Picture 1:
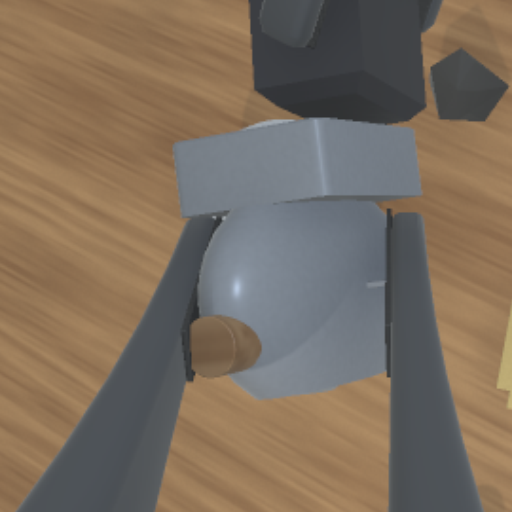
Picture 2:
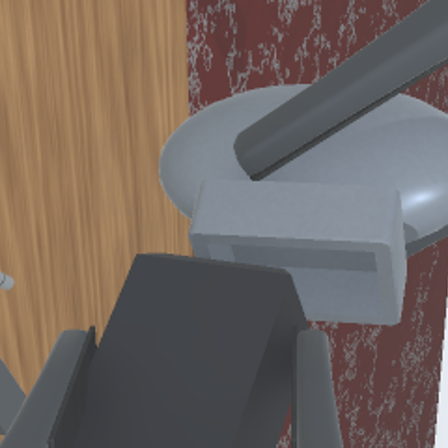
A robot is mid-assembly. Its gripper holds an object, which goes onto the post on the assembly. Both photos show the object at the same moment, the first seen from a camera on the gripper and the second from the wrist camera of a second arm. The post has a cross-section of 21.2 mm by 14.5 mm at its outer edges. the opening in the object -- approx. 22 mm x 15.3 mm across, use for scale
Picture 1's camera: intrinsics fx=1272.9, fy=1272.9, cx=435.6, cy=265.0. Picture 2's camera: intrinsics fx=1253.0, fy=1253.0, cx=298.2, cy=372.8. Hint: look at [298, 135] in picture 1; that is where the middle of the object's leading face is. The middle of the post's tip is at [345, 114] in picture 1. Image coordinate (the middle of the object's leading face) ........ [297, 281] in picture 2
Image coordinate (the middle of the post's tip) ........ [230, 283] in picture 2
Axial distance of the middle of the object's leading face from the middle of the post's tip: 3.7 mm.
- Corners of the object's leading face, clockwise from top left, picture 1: [166, 143], [318, 115], [417, 128], [283, 150]
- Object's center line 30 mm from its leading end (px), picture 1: [329, 379]
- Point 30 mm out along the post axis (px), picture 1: [361, 349]
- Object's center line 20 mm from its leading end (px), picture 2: [318, 164]
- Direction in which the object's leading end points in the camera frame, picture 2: [-0.15, 0.86, -0.48]
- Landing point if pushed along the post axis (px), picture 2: [289, 304]
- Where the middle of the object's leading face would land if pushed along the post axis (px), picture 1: [296, 105]
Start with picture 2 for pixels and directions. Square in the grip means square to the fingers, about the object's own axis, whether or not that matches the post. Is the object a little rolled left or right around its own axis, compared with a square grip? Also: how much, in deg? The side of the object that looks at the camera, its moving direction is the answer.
Right, 24°
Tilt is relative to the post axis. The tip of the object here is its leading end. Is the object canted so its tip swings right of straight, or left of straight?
Right
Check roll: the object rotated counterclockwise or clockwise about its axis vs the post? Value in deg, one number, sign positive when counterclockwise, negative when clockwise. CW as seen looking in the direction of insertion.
4
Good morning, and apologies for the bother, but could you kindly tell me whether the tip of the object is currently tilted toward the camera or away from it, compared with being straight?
Toward
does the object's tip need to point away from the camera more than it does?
yes
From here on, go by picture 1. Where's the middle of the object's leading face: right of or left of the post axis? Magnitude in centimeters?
Left, 0.59 cm
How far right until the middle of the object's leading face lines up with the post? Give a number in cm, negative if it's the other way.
0.59
